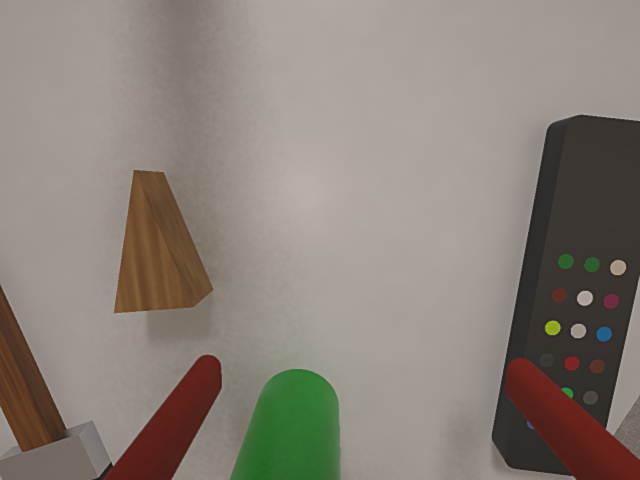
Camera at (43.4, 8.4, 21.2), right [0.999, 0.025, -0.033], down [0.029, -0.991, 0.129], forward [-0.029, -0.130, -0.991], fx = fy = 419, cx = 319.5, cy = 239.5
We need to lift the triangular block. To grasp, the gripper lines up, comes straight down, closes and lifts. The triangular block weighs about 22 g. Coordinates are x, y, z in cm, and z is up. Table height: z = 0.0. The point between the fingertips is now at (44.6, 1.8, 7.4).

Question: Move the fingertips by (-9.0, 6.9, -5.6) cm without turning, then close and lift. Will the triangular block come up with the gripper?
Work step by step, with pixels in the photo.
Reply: Open fingertips: (61, 173) and (271, 173)
Their height above the table: 1.9 cm
Way in: clear.
The fingers overlap it by 1.4 cm from their tips.
Width at the pads: 0.2 cm
Once gripped, the pads press on it about 15° from head-on.
Weight: about 22 g
Center of mass: (161, 258), 3.7 cm horizontally from the middle of where it's gripped
The pads can hold that.
Answer: Yes.

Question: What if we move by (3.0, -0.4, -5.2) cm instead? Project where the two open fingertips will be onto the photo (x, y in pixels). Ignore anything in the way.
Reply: (313, 337) and (525, 339)

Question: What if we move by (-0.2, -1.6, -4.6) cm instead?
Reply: (244, 363) and (458, 366)
